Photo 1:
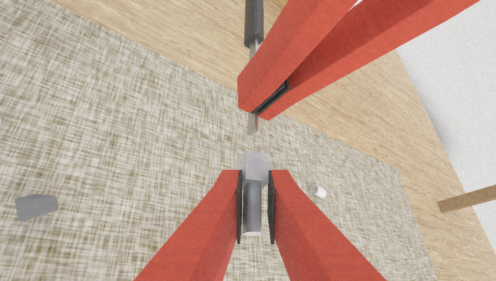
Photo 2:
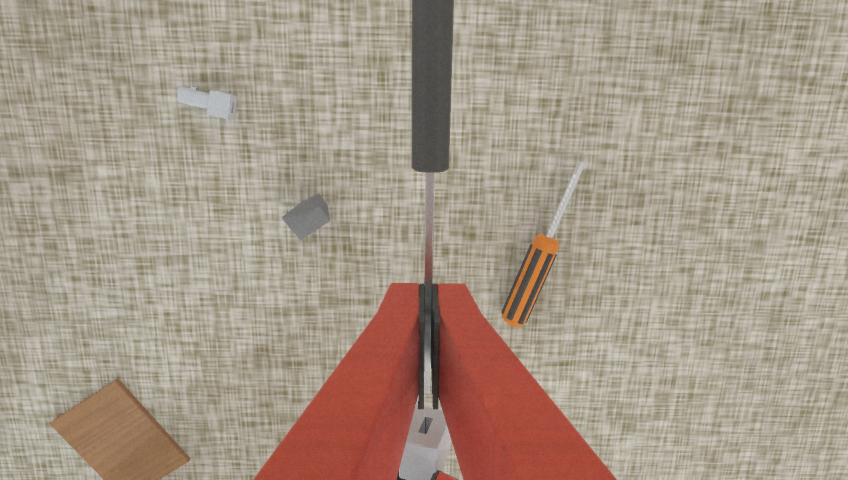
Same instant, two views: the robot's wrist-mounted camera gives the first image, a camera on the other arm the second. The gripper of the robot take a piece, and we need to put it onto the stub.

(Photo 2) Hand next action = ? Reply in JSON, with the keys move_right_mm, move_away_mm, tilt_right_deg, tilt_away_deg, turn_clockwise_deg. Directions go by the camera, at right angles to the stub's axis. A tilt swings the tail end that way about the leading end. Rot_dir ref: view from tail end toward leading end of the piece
{"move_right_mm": 0.1, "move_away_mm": -0.1, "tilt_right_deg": 0, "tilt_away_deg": 0, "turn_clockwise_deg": 18}
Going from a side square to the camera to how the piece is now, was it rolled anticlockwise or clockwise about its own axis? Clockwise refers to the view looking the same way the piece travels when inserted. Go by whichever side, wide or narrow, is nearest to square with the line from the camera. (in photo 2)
anticlockwise
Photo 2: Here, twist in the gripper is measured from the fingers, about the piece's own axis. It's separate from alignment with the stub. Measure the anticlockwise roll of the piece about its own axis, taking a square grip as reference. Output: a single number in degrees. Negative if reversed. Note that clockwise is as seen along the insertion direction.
-19
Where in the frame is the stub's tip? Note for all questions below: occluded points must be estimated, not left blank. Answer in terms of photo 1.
(252, 132)
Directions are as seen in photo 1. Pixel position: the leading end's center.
(252, 157)
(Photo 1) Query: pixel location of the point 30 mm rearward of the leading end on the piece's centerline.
(251, 219)
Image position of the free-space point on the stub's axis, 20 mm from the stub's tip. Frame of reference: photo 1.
(252, 168)
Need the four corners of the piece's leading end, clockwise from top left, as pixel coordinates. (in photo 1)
(246, 149), (269, 153), (257, 165), (235, 162)
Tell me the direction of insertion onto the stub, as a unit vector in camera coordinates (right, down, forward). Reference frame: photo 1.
[0.02, -0.89, 0.46]
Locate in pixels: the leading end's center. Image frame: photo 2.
(425, 425)
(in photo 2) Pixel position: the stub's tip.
(426, 386)
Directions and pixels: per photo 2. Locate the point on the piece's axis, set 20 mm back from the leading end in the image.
(425, 475)
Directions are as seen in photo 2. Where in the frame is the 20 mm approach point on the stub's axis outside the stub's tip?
(425, 439)
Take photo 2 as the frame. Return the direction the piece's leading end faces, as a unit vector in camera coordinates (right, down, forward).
[0.01, -0.94, -0.35]
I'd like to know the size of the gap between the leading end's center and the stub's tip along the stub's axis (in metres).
0.014 m
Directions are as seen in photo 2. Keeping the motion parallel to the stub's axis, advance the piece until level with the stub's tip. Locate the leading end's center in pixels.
(426, 385)
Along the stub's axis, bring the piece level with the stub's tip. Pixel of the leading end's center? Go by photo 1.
(252, 132)
